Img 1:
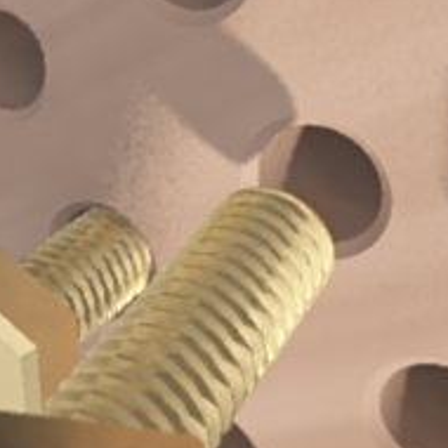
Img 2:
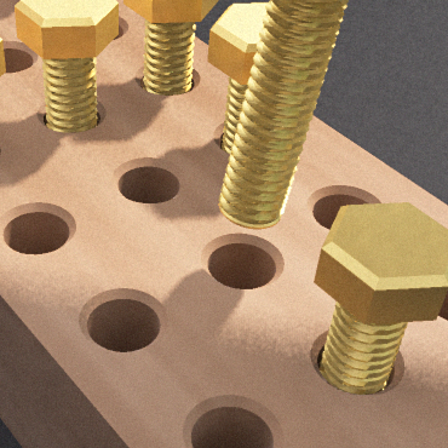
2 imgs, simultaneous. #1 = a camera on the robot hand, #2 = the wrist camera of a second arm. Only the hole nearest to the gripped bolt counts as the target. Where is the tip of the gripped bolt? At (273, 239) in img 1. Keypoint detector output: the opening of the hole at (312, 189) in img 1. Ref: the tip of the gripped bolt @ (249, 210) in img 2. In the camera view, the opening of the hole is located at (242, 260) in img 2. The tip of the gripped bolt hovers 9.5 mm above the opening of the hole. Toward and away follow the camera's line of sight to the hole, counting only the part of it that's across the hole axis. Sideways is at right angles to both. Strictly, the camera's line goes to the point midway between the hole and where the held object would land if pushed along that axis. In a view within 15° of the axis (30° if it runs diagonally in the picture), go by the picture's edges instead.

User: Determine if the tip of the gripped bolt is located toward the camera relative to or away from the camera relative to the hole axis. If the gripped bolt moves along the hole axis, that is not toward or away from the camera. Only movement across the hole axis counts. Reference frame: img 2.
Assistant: Away
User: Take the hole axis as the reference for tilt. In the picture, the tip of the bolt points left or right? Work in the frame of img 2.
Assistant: left
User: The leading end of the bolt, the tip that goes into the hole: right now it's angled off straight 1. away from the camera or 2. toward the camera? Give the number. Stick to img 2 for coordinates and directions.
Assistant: 2
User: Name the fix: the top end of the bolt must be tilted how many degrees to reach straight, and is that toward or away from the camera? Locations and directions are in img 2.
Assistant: 3.0 degrees toward the camera
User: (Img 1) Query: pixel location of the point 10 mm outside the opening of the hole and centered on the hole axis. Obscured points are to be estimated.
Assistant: (262, 237)
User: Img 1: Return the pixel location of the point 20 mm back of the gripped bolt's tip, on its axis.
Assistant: (152, 397)
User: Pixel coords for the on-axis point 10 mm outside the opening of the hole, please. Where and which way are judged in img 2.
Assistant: (249, 210)
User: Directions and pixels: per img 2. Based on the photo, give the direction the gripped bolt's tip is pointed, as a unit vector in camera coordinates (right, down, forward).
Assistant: [-0.13, 0.70, 0.70]
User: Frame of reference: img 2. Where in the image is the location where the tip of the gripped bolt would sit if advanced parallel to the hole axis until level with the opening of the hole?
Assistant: (243, 257)
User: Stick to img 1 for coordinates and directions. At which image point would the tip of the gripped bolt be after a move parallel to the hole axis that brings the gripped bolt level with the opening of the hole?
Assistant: (320, 193)
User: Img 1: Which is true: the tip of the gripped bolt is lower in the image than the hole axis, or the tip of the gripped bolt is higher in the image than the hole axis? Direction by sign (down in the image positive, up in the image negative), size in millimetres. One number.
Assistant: 0.7
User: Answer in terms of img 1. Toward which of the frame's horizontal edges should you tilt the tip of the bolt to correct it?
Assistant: Toward the bottom edge
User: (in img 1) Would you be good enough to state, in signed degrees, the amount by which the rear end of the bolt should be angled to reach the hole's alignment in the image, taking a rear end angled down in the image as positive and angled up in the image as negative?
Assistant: -5.1°
